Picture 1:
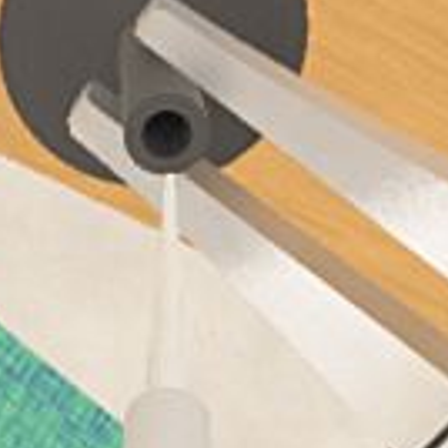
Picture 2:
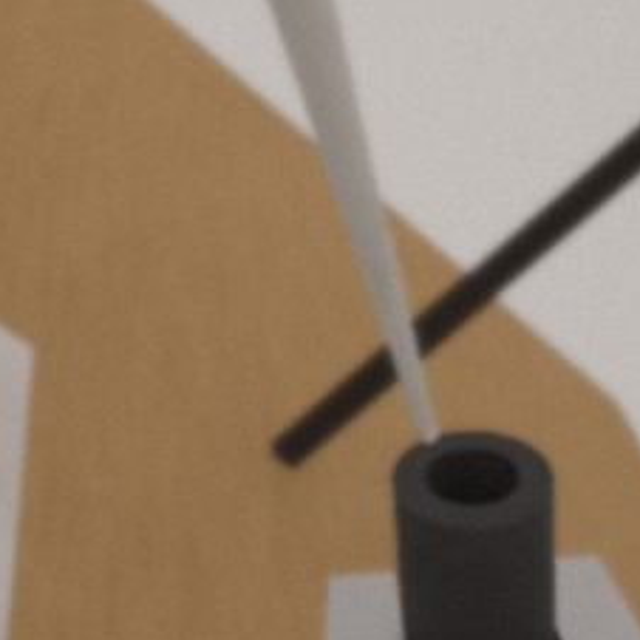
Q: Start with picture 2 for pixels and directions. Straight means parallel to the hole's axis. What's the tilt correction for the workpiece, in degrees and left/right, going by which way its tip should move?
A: 10° left
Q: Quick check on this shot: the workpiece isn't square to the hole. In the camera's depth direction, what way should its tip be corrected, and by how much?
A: Toward the camera, 6°
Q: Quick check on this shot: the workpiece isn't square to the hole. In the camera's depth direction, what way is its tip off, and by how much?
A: Away from the camera, 6°
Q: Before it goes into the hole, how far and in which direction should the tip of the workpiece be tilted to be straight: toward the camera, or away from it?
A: 6° toward the camera
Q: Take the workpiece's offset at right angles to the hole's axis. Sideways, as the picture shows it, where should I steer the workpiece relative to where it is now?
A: Further right
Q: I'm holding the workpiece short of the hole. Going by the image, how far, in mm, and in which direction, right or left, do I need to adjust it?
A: 2.9 mm, right
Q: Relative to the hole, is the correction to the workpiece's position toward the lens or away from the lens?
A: Away from the lens
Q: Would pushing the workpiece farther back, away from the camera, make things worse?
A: No
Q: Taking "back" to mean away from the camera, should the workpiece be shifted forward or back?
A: back
